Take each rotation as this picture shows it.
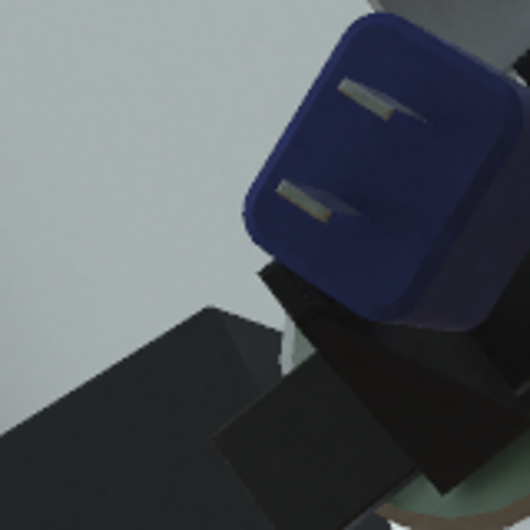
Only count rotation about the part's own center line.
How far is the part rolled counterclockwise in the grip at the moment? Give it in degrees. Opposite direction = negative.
19
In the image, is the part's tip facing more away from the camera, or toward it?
toward
